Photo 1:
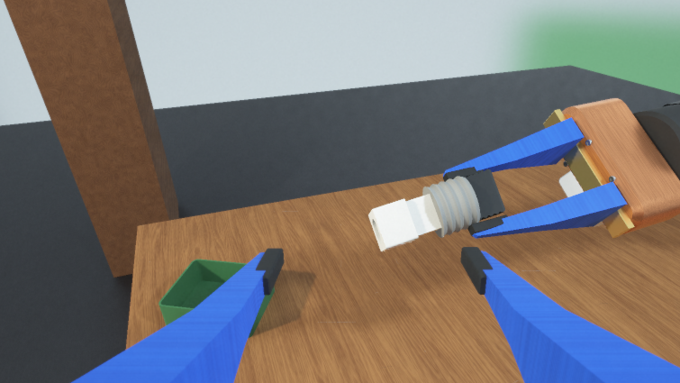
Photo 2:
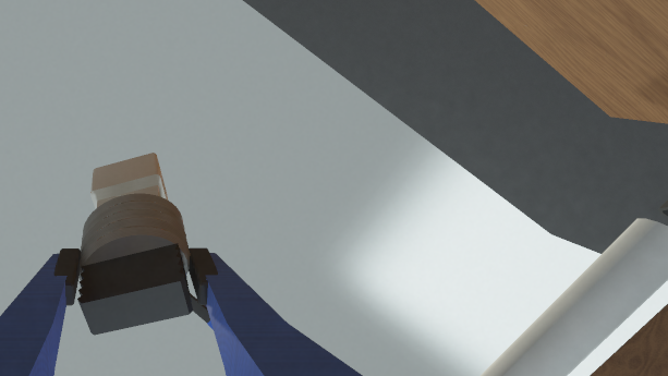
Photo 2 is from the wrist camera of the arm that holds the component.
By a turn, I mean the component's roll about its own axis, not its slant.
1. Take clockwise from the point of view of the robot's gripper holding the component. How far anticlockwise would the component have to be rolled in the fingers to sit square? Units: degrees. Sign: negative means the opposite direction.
-15

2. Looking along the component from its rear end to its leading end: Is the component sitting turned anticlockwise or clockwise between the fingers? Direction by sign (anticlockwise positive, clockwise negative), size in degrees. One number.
15

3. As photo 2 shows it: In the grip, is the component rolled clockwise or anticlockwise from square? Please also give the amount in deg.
anticlockwise, 15 degrees
